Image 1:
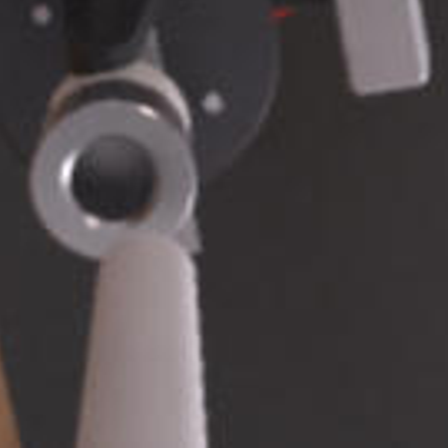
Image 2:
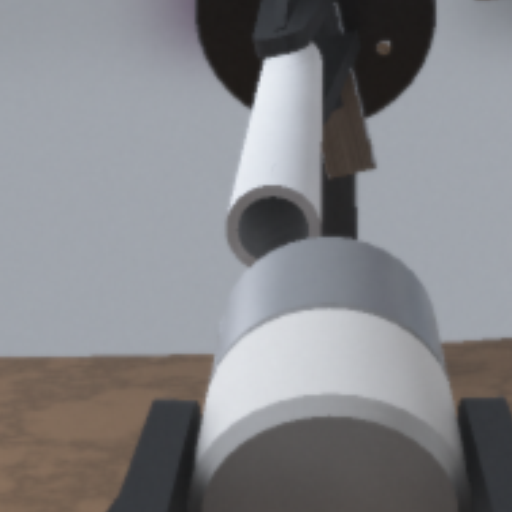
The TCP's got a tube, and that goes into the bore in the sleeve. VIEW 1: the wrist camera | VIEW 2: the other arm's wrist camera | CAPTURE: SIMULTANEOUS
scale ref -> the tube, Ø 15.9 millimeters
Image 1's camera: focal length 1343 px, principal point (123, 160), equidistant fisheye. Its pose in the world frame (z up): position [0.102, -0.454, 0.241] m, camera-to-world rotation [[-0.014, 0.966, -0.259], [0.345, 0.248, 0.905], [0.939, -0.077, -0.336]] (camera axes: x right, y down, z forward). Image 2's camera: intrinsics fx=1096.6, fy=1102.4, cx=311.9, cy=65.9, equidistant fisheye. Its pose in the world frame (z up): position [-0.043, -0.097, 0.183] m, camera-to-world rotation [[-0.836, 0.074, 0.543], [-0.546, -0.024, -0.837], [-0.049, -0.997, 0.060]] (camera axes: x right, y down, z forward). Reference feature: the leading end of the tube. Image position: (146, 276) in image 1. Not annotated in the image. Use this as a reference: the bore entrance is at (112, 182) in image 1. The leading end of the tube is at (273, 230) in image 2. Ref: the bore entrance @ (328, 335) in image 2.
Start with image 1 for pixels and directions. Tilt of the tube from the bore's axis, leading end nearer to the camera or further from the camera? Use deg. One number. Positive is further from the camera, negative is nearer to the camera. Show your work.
If it were straight, the tube would be seen about 20° from end-on
It's seen about 20° from end-on
Its tail end leans 20 - 20 = 0°
Final answer: 0

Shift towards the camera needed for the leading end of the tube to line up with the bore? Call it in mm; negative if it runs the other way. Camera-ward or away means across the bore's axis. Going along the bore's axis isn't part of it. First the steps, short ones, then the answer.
Image 1: leading end at (146, 276), bore at (112, 182)
Image 2: leading end at (273, 230), bore at (328, 335)
Let g be the gap along the axis, d the offset away from image 1's camera, and s the offset to the right in image 1
s ≈ 7.0 mm
In image 1 it looks 15.0 mm out along the axis: 0.28 g + 0.96 d - 0.05 s = 15.0
In image 2 it looks 17.5 mm out along the axis: 0.46 g - 0.23 d + 0.86 s = 17.5
Solving: g = 28.8 mm, d = 7.6 mm
Final answer: +7.6

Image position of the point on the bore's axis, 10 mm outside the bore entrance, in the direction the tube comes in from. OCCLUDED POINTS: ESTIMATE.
(110, 198)

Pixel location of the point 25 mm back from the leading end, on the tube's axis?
(144, 334)

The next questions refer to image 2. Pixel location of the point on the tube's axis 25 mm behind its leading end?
(279, 181)

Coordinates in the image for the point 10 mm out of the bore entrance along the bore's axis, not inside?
(328, 305)

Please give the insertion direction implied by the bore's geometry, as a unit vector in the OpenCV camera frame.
[-0.01, 0.23, -0.97]

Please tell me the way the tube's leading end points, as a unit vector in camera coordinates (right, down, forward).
[-0.01, 0.22, -0.98]

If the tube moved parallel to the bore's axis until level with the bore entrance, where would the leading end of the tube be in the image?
(264, 305)

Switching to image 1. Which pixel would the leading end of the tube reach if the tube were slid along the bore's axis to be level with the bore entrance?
(147, 223)

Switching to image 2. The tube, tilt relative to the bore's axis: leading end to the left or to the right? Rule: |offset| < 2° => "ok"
ok

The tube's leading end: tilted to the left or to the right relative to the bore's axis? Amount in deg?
0°

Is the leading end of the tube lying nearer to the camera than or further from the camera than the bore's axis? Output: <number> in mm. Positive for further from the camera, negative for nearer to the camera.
-4.2
